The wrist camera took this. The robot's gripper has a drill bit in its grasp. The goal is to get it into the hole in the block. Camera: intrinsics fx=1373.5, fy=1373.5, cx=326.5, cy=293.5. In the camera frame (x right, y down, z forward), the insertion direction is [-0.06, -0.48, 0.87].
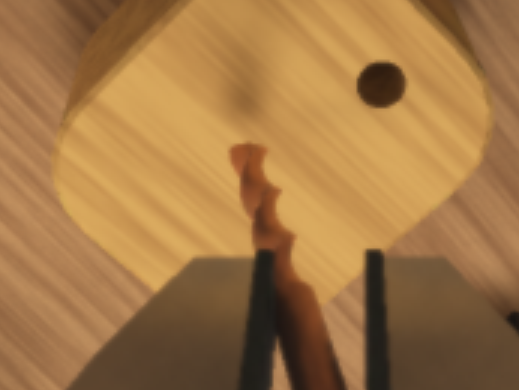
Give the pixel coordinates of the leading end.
[248, 151]
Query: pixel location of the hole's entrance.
[381, 84]
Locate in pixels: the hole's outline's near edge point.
[379, 61]
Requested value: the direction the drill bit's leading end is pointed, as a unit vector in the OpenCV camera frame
[-0.16, -0.47, 0.87]
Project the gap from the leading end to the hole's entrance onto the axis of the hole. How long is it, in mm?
5.6 mm
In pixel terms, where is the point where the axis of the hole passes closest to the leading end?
[385, 102]
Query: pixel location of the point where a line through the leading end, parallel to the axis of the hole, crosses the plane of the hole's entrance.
[248, 132]
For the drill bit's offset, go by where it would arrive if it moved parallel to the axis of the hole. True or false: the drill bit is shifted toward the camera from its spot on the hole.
False
